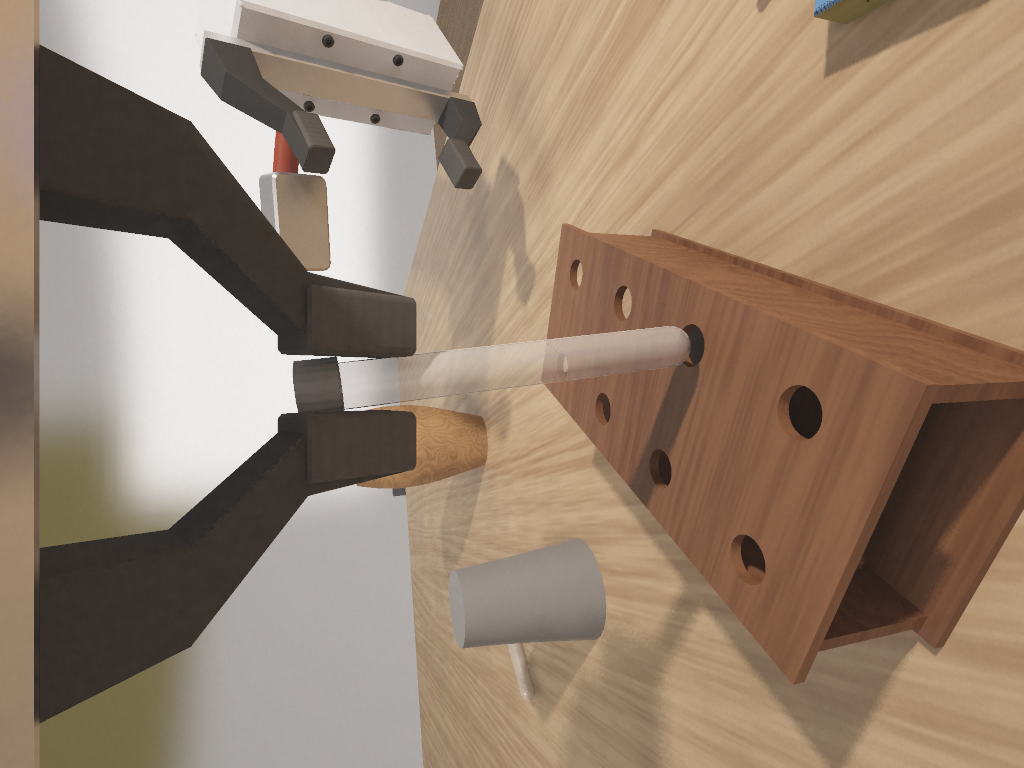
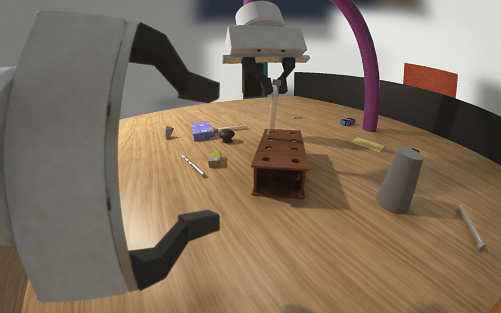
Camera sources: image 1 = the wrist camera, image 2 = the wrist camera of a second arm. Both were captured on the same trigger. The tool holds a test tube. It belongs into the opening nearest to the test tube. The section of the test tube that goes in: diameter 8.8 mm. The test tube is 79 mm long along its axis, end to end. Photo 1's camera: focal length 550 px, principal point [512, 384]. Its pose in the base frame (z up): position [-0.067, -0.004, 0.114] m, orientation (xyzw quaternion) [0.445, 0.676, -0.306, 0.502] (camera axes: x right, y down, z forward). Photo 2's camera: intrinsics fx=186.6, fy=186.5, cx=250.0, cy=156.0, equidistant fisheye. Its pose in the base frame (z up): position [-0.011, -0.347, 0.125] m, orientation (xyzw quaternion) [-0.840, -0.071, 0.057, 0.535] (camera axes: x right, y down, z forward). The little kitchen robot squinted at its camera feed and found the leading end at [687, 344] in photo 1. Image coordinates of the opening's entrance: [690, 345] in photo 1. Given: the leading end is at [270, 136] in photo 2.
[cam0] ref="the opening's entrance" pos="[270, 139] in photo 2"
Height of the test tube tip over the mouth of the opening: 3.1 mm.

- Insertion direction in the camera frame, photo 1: [0.95, -0.03, 0.31]
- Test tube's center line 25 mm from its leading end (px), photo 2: [272, 119]
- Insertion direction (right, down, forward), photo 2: [0.02, 0.91, 0.42]
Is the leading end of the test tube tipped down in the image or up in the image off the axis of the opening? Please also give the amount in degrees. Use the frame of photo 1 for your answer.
5 degrees up
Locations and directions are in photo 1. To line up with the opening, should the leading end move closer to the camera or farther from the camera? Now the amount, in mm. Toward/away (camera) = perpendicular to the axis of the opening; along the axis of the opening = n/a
3.0 mm farther
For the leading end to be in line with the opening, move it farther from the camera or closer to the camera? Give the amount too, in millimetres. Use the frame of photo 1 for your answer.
3.0 mm farther
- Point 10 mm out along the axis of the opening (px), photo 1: [651, 346]
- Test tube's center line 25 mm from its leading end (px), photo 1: [579, 357]
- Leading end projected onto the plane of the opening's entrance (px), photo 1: [699, 344]
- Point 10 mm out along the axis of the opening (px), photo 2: [270, 132]
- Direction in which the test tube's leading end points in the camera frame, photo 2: [-0.08, 0.89, 0.45]
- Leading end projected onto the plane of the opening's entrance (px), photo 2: [269, 138]
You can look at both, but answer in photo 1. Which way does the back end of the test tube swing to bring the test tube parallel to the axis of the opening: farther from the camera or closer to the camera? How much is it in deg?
3 degrees closer
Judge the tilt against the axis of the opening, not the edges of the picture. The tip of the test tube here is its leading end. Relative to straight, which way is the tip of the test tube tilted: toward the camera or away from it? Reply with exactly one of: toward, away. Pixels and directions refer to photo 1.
toward
